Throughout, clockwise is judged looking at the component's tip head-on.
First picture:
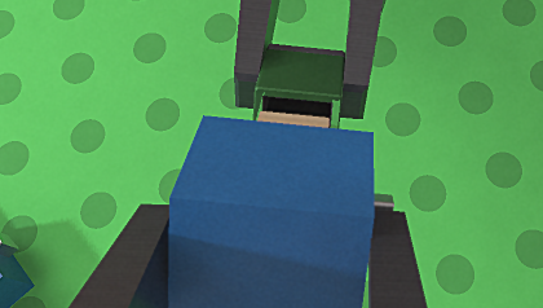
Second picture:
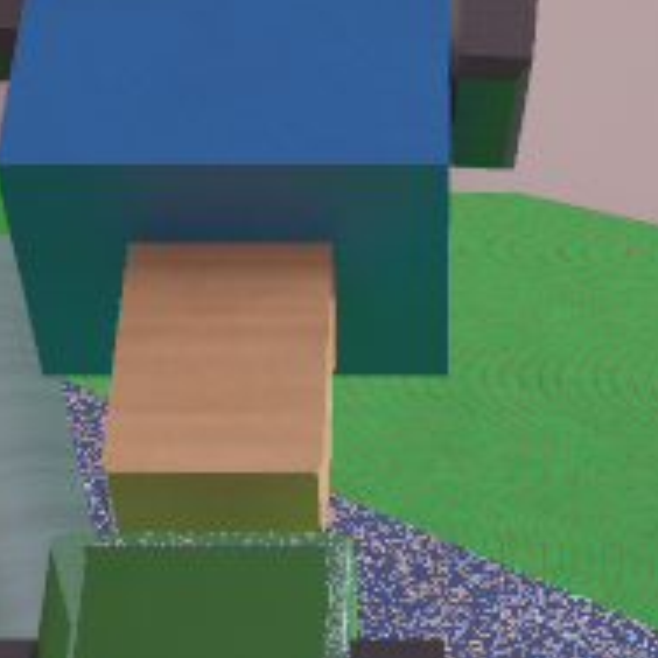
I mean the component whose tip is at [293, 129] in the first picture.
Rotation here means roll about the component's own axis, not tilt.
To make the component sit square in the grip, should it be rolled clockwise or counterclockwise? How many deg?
5° clockwise
